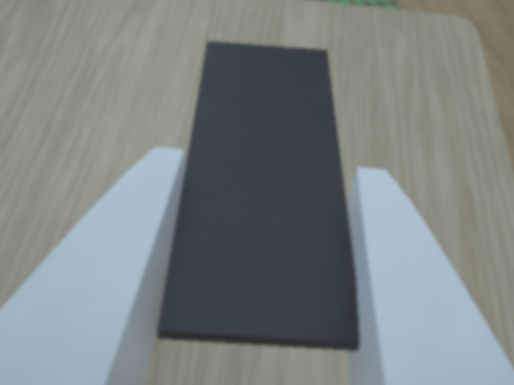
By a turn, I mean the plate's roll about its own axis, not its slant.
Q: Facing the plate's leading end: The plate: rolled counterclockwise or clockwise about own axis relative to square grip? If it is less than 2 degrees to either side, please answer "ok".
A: ok
